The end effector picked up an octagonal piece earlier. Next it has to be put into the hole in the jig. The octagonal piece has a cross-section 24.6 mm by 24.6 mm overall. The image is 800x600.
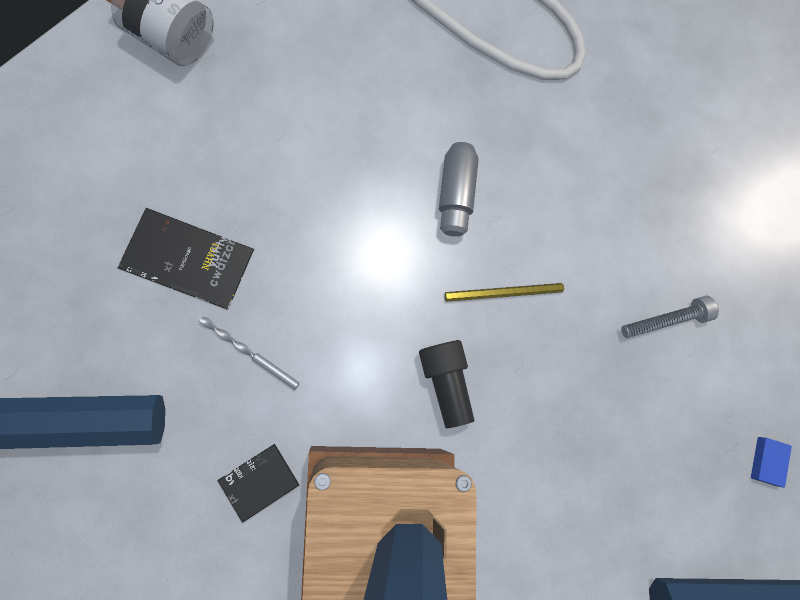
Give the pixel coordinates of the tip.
(409, 556)
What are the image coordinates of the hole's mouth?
(413, 544)
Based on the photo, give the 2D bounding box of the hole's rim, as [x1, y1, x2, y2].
[381, 511, 444, 577]
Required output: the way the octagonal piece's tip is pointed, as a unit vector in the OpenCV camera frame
[0.04, 0.11, 0.99]
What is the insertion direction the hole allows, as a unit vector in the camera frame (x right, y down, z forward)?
[-0.12, 0.17, 0.98]
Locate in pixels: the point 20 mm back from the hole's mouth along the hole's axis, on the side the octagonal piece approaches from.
(421, 556)
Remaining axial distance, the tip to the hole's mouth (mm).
Hard to tell from nearly end-on: roughly 0 to 16 mm. A look from the side would settle it.
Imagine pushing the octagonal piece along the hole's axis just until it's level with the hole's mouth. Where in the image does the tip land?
(407, 553)
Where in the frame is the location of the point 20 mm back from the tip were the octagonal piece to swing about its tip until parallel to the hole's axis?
(417, 571)
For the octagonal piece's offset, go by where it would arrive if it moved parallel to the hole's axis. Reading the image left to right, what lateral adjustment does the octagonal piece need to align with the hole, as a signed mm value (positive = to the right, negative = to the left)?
+2 mm
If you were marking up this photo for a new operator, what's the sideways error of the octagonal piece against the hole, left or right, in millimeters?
Left, 2 mm
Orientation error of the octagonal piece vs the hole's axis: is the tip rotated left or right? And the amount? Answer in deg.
right, 9°
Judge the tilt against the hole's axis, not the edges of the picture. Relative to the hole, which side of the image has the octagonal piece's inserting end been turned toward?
Right
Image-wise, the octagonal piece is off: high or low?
Low
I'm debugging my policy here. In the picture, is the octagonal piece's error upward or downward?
Downward
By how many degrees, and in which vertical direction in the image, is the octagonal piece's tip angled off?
3° up
